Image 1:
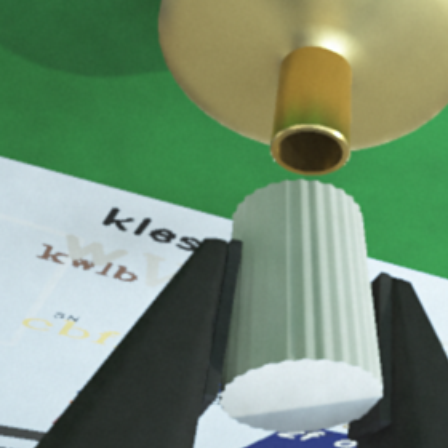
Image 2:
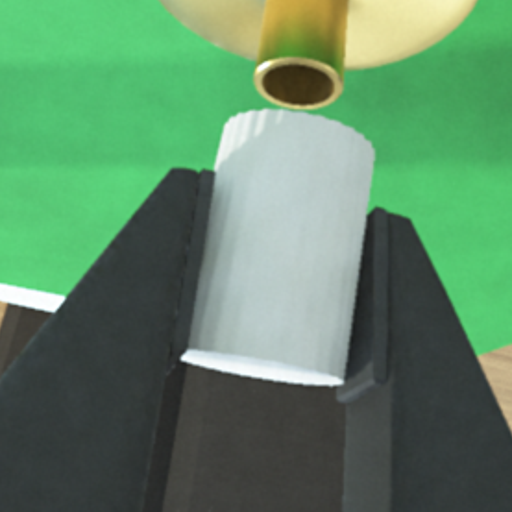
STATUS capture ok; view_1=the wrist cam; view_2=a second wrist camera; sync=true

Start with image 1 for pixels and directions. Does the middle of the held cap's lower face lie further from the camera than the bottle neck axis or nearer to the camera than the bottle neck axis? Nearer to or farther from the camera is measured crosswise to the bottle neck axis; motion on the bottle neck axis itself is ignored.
Further

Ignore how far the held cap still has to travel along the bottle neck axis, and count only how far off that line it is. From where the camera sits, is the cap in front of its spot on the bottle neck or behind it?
behind

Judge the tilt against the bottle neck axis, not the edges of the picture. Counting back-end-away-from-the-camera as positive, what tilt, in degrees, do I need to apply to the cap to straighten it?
7 degrees

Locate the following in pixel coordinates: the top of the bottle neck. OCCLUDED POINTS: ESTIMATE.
(310, 152)

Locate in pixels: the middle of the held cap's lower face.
(297, 223)

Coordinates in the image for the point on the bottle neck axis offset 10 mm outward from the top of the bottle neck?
(305, 211)

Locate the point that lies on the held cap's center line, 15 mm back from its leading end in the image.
(300, 322)

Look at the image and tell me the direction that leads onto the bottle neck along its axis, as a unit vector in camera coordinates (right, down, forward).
[0.01, -0.78, 0.63]

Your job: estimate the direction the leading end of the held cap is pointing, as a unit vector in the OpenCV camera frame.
[-0.09, -0.69, 0.72]

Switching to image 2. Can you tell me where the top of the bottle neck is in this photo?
(298, 85)

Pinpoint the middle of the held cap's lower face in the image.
(299, 143)

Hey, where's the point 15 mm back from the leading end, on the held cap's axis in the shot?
(274, 274)

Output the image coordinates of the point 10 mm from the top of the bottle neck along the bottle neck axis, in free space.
(290, 155)

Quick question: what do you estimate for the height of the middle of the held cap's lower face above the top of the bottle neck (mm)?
10.0

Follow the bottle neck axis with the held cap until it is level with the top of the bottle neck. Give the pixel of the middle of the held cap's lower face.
(307, 72)

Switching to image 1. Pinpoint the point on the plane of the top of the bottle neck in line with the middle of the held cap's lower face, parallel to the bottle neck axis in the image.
(302, 165)

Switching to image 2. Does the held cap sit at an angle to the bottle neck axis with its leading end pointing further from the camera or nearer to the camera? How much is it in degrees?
7° nearer

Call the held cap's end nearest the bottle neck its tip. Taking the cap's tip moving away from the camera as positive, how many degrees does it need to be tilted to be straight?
7°

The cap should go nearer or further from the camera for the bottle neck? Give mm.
Further, 3.1 mm.

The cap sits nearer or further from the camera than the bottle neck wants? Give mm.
Nearer, 3.1 mm.
